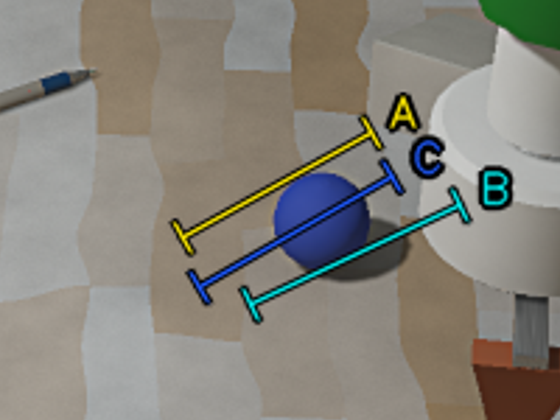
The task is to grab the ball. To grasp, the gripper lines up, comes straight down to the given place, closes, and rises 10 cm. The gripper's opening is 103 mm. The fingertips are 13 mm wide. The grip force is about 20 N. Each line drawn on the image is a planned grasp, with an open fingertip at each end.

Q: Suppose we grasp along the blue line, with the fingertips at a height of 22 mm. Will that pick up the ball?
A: Yes.
